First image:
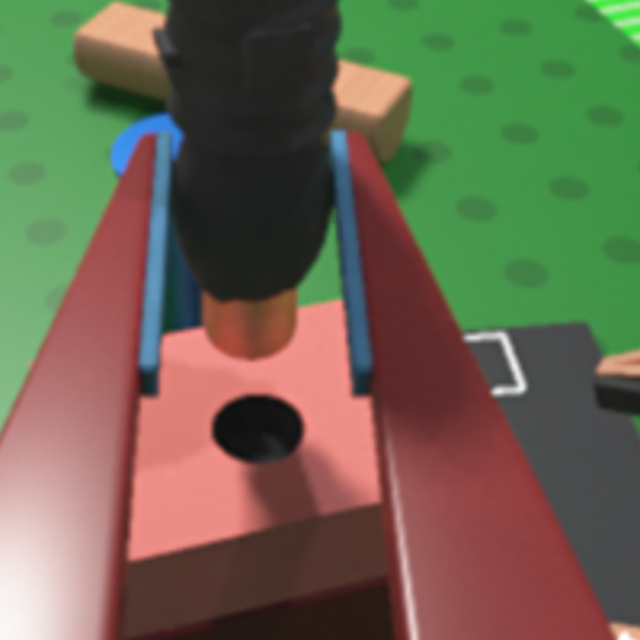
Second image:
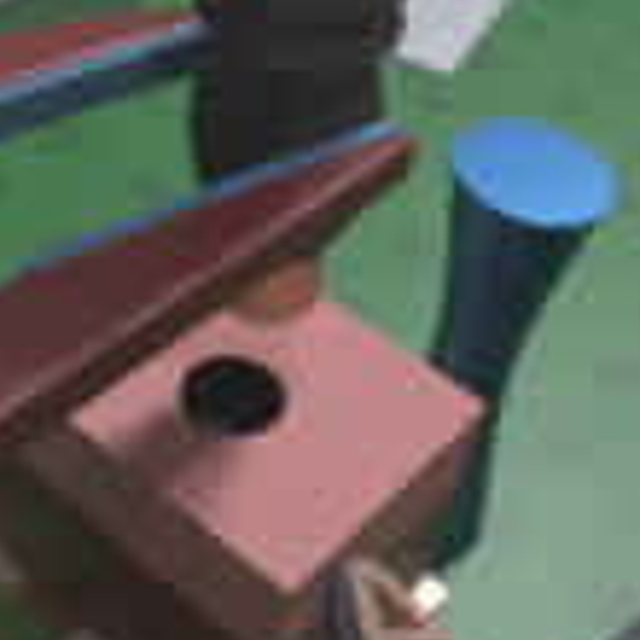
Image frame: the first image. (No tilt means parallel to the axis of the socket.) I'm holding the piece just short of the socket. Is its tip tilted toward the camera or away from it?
Away from the camera.
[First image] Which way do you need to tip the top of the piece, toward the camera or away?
away
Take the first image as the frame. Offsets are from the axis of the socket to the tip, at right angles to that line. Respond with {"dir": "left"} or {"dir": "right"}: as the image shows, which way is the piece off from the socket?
{"dir": "left"}
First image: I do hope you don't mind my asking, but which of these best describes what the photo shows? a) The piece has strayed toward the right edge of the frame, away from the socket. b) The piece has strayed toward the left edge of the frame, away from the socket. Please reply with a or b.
b
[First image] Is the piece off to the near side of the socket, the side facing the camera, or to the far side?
far
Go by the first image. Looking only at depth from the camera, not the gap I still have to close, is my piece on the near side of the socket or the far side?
It's on the far side.
